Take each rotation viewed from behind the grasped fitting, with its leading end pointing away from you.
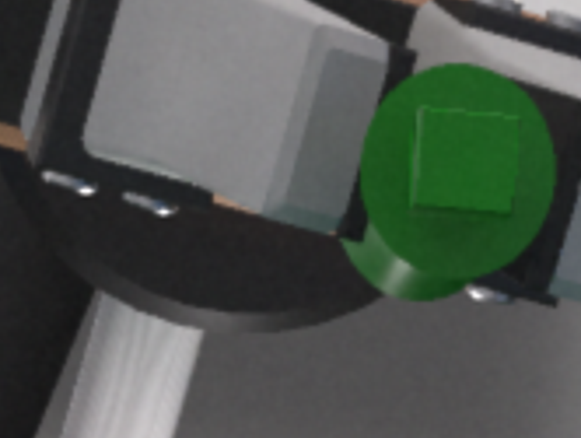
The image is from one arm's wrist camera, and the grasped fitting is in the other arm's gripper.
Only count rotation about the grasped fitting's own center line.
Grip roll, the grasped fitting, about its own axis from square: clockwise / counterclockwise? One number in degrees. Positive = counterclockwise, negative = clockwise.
-9
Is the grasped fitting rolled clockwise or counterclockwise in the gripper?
clockwise
